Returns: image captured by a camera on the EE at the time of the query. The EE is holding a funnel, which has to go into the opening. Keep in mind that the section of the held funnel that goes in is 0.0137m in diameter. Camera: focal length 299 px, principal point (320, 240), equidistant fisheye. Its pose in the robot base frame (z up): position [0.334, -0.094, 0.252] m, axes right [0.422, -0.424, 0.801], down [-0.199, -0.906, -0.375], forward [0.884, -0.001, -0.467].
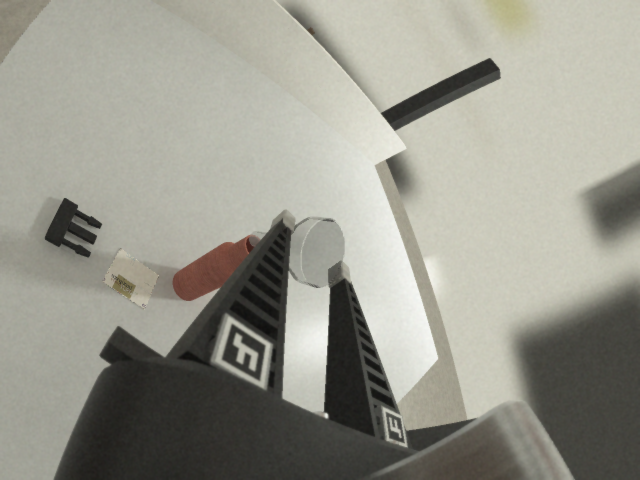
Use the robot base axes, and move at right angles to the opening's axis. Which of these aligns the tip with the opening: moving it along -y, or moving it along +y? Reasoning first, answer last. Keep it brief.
Move toward the bottom of the picture ≈ 6.0 mm, along [0.10, -0.99, 0.00]
Move to the far side ≈ 14.0 mm, along [0.99, 0.10, 0.00]
y: 6.0 × -0.99 + 14.0 × 0.1 = -4.5 mm
Answer: -y
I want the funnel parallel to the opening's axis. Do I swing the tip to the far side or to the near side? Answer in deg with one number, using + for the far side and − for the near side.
-19
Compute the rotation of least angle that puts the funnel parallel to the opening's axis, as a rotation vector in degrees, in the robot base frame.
[-27, 15, 0]
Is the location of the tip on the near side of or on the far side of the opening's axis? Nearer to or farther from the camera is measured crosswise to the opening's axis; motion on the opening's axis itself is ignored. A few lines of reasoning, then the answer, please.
Tip at (255, 238), opening at (255, 247)
Gap along the axis ≈ 15.4 mm
Pushed straight in, it lands at (241, 246)
Its miss has a component of 12.1 px to the near side
Scale that way ≈ 0.86 px/mm
Offset = 12.1 / 0.86 = 14.1 mm
Answer: Near side
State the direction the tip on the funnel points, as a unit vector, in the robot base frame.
[0.26, 0.45, -0.86]
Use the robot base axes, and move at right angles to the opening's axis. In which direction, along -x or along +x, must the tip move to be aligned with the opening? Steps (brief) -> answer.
Move toward the bottom of the picture ≈ 6.0 mm, along [0.10, -0.99, 0.00]
Move to the far side ≈ 14.0 mm, along [0.99, 0.10, 0.00]
x: 6.0 × 0.1 + 14.0 × 0.99 = 14.5 mm
Answer: +x
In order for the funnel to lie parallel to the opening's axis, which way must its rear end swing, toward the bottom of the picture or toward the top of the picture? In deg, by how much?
25° up
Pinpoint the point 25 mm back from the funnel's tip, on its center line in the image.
(279, 243)
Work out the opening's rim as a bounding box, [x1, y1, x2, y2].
[246, 236, 264, 259]
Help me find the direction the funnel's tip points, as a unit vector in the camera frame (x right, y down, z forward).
[-0.77, -0.13, 0.63]
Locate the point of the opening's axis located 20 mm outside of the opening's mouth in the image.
(274, 238)
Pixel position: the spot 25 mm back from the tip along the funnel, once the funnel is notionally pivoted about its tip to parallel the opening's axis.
(281, 224)
